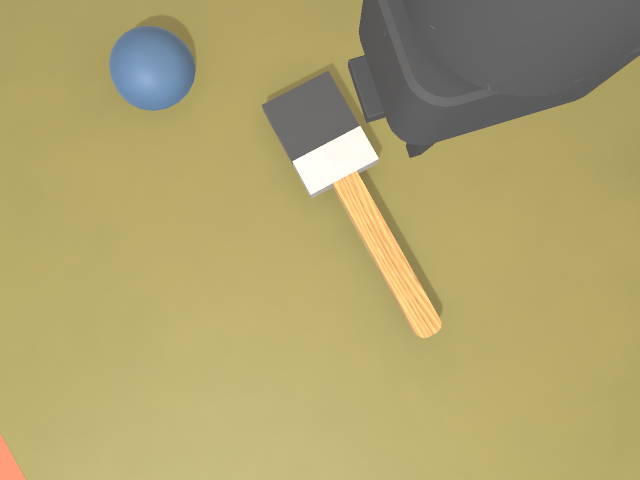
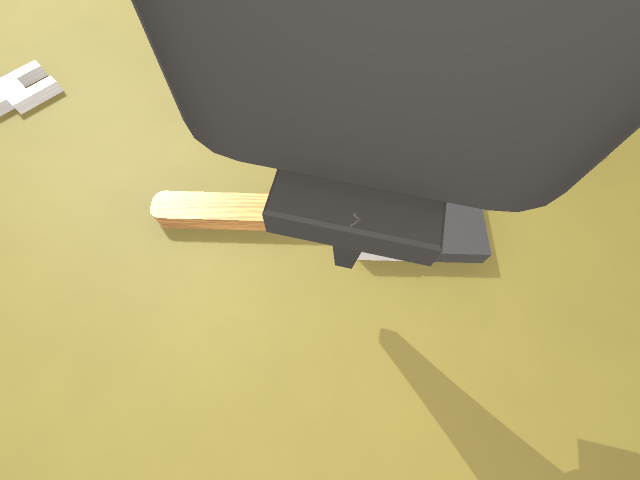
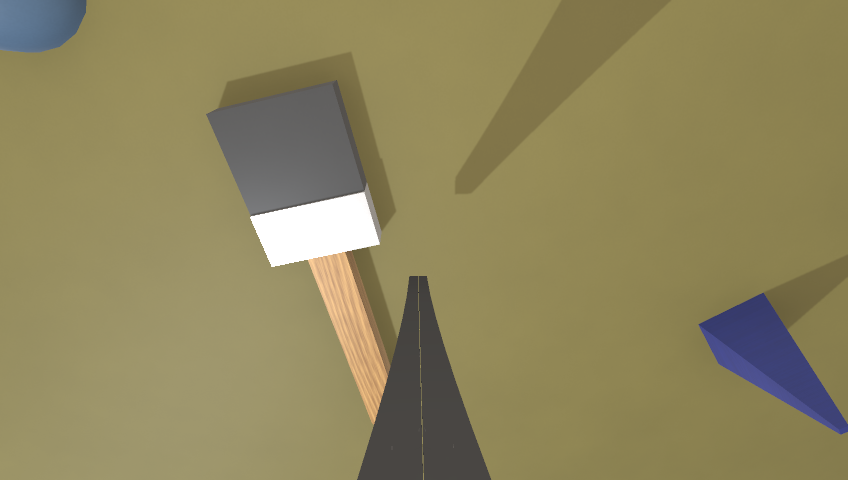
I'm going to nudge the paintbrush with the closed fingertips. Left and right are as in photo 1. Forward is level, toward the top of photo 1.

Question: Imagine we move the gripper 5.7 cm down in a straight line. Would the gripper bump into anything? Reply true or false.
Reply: true
